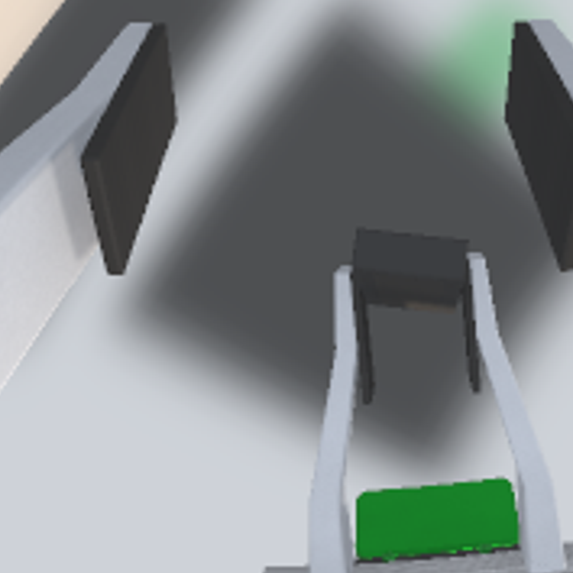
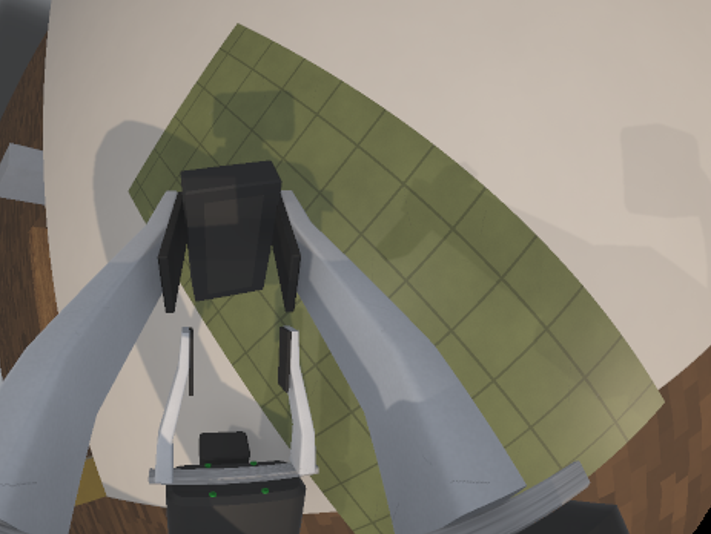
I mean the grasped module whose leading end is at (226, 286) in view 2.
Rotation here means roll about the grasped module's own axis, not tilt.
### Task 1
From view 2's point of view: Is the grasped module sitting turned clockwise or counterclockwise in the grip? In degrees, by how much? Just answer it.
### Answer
counterclockwise, 12.4 degrees

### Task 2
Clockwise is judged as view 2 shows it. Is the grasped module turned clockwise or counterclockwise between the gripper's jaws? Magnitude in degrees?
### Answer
counterclockwise, 12.4 degrees

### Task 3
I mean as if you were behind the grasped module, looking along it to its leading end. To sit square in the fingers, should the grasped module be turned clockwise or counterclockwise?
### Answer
clockwise

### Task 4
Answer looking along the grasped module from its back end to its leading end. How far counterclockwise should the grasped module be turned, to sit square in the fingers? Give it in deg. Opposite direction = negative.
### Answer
-12.4
